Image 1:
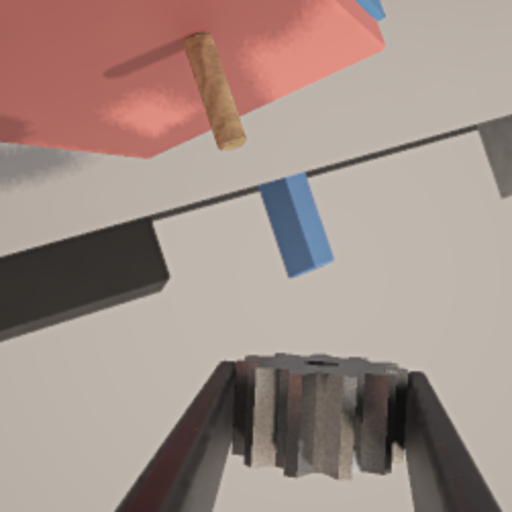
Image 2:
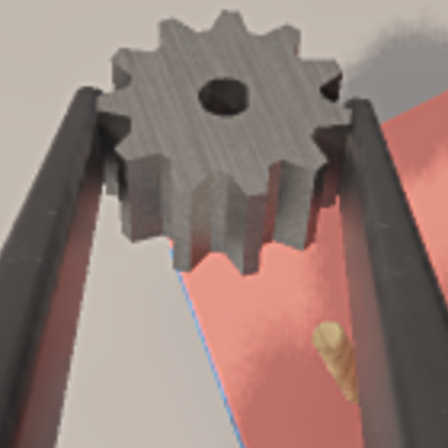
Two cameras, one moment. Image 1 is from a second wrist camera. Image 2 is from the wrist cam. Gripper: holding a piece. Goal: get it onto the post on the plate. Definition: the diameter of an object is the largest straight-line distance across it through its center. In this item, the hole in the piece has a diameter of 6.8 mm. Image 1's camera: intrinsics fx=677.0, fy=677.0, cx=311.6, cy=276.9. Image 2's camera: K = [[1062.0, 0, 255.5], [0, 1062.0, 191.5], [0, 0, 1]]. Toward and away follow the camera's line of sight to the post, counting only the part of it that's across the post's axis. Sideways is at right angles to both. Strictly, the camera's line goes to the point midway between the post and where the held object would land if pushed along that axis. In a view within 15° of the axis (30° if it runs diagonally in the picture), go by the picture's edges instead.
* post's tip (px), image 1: (233, 146)
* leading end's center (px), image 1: (322, 363)
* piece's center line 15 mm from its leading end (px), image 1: (317, 443)
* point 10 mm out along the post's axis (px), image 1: (250, 197)
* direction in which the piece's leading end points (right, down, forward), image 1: [0.05, -1.00, 0.00]
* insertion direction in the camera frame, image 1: [-0.32, -0.95, 0.02]
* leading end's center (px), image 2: (221, 181)
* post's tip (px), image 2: (327, 334)
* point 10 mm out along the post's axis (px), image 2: (310, 304)
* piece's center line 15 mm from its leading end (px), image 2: (224, 107)
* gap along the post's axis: 44 mm
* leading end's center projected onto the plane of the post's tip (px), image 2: (311, 332)
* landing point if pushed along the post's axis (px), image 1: (247, 143)

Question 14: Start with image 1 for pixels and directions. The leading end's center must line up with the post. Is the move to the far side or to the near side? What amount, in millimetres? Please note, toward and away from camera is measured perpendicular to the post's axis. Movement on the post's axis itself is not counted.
near side, 1 mm

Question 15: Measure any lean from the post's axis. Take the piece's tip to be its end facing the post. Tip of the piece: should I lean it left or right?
Left.

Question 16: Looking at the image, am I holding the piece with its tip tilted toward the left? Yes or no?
No

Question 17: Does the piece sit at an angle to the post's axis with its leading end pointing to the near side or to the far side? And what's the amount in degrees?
near side, 2°

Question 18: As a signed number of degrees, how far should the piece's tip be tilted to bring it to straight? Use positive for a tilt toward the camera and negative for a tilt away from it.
-2°

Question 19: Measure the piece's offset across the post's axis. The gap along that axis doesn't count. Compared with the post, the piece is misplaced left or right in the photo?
Right

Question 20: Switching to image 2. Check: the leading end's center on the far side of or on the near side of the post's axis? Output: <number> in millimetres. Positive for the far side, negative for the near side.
2

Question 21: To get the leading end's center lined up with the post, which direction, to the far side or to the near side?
near side
